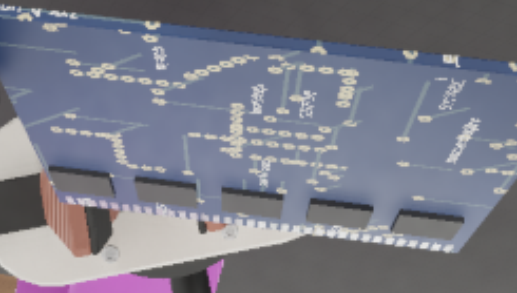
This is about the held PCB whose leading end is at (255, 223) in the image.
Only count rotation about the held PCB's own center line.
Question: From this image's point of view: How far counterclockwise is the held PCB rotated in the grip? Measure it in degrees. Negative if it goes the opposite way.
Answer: -2

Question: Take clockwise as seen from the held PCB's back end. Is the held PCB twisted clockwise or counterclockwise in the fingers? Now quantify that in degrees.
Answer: Clockwise, 2 degrees

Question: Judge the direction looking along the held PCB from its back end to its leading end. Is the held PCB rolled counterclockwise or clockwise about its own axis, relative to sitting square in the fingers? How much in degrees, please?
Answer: Clockwise, 2 degrees

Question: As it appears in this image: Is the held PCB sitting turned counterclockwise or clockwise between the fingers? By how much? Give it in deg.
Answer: Clockwise, 2 degrees
